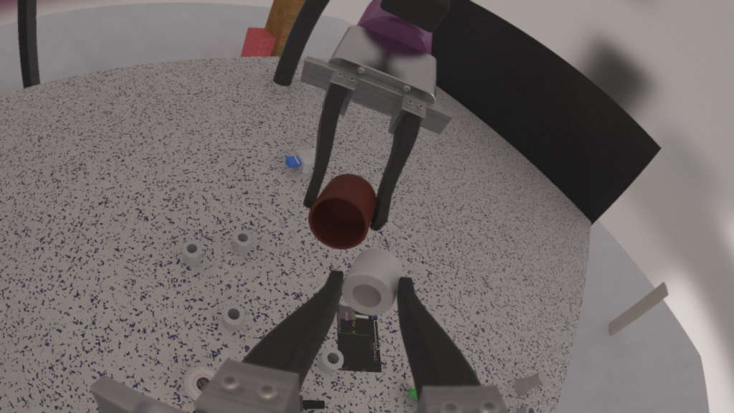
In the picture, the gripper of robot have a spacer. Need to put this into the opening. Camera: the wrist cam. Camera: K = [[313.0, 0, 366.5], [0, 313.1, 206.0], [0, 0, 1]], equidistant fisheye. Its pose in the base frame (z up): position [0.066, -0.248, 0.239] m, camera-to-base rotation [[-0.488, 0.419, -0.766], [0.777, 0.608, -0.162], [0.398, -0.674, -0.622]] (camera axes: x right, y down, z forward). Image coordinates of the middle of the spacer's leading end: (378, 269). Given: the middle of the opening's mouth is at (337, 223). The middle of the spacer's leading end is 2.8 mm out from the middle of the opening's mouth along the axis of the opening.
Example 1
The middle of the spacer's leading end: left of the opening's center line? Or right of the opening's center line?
right
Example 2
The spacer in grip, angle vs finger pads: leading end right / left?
right
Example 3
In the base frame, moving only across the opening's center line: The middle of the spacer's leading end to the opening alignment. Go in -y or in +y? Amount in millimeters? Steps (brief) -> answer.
Move right ≈ -25.5 mm, along [-0.32, 0.93, 0.18]
Move away from the camera ≈ -16.9 mm, along [0.14, 0.23, -0.96]
y: -25.5 × 0.93 + -16.9 × 0.23 = -27.6 mm
So: 27.6 mm -y
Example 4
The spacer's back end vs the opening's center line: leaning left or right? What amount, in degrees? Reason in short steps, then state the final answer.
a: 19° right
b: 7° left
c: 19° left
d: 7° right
Leading end at (378, 269)
20 mm back along its center line: (367, 294)
If it were straight, that would be at (372, 296)
The difference has a component of 5.6 px left
At about 2.25 px/mm, that's 5.6 / 2.25 = 2.5 mm
Its back end leans asin(2.5 / 20) = 7° that way, so its leading end points right
So: b
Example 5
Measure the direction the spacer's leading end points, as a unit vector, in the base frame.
[-0.97, -0.17, -0.17]
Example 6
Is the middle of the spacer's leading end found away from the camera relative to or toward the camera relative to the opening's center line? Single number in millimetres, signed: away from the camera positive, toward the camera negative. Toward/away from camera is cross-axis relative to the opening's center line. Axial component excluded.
16.9
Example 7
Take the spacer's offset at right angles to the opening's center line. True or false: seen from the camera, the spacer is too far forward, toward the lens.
False
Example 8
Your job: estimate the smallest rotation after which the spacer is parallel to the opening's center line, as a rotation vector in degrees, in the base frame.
[-1, -2, 7]
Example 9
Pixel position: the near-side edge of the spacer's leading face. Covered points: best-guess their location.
(385, 250)
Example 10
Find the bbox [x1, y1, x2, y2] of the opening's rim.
[311, 198, 365, 246]
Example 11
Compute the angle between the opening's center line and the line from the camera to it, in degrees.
32
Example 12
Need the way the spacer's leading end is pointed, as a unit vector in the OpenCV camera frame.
[0.27, -0.39, 0.88]
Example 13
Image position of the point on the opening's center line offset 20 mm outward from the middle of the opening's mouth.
(326, 245)
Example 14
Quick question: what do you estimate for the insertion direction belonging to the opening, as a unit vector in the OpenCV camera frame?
[0.15, -0.43, 0.89]
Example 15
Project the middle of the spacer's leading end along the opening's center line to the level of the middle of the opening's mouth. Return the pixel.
(378, 266)
